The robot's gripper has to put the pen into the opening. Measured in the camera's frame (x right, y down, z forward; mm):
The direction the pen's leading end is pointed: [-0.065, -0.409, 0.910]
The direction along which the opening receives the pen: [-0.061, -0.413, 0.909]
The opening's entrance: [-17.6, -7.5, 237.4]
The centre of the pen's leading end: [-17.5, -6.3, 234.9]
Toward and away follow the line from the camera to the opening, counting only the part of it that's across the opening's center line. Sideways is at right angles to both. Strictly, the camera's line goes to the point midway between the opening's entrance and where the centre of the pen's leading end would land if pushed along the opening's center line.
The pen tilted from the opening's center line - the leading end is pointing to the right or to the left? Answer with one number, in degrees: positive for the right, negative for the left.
0
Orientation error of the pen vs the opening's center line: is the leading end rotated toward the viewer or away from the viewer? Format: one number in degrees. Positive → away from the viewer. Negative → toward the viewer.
0
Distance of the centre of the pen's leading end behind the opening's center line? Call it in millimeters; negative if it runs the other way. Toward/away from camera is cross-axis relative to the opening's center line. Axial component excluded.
+0.1
